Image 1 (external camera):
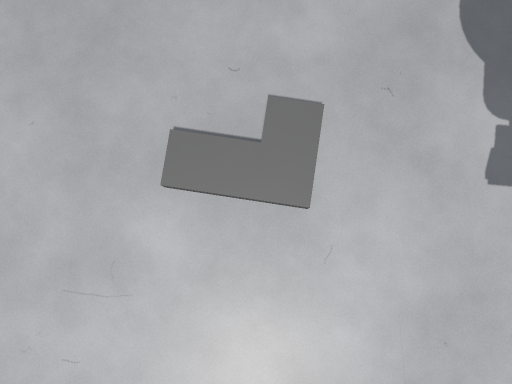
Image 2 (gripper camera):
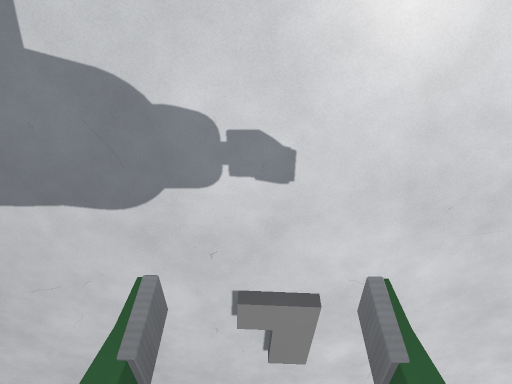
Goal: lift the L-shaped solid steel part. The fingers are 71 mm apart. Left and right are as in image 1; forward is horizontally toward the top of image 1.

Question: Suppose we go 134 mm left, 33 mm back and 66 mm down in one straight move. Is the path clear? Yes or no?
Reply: No
